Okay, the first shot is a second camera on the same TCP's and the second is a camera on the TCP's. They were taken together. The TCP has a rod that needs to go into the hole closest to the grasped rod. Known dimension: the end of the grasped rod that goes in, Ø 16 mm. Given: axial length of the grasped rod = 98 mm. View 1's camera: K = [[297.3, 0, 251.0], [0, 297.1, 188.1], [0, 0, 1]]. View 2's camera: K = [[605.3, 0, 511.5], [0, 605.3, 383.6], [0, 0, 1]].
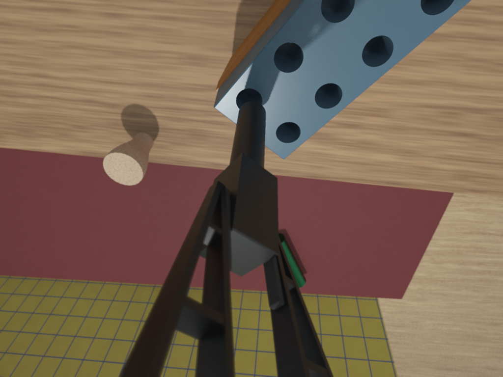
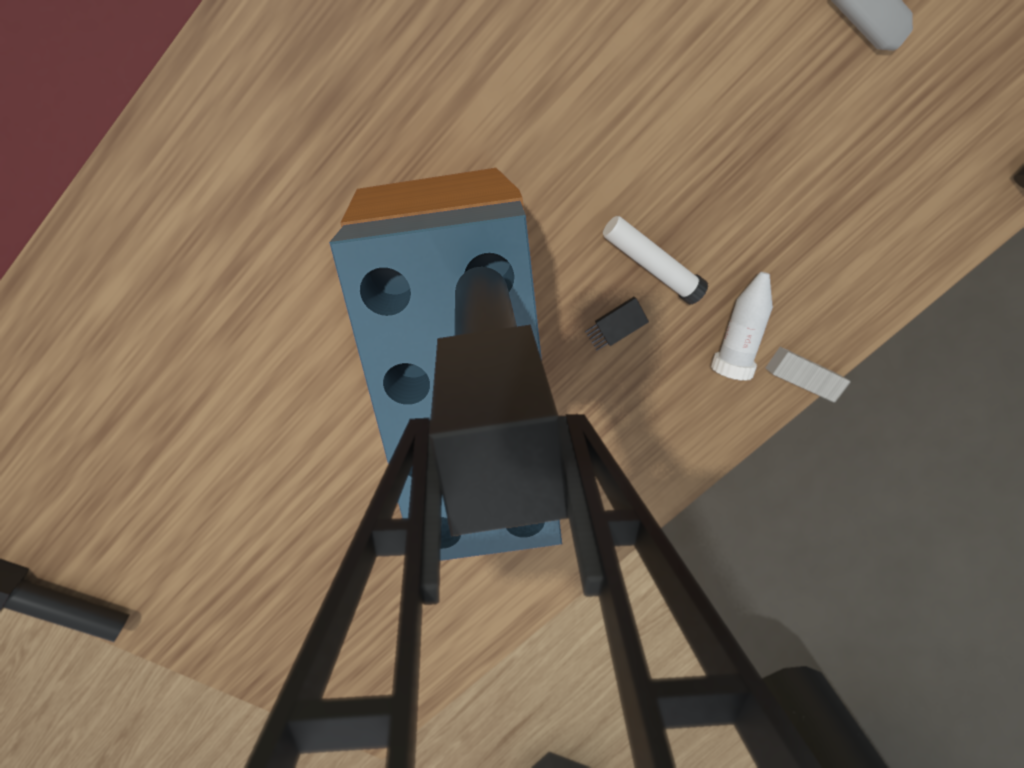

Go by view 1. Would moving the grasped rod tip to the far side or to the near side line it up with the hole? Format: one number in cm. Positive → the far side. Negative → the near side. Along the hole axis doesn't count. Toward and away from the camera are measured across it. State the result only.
-0.1
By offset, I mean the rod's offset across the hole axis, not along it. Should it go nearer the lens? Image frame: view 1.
Yes
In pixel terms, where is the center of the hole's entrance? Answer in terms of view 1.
[249, 101]
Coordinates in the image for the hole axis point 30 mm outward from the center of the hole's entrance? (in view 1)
[247, 126]
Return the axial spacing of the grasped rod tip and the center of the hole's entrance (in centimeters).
1.3 cm
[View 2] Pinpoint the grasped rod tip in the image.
[481, 292]
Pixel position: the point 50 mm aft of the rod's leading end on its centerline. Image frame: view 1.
[246, 167]
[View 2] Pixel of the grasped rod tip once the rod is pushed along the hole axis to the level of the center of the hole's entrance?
[481, 279]
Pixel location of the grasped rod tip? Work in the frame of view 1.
[252, 114]
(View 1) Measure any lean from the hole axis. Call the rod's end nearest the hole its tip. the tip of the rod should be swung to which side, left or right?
left
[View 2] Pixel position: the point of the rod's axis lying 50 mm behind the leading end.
[489, 358]
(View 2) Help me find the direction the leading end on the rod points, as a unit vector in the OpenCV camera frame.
[-0.08, -0.44, 0.90]
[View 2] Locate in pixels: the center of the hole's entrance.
[489, 277]
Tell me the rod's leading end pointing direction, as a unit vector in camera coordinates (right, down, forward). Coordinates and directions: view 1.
[0.05, -0.67, 0.74]
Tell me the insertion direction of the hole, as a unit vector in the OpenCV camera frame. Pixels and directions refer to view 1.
[0.03, -0.67, 0.74]
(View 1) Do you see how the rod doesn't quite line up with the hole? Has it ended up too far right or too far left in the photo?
It's ended up too far right.
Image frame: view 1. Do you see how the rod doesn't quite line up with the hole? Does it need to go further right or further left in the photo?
It needs to go further left.
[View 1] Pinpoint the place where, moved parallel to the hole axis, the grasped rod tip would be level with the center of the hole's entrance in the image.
[252, 103]
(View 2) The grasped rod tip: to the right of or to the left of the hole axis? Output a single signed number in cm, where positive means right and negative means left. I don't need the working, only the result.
-0.3
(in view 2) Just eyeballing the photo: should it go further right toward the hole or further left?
It should go further right.
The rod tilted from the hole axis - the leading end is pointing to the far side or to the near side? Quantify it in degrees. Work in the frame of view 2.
far side, 1 degree
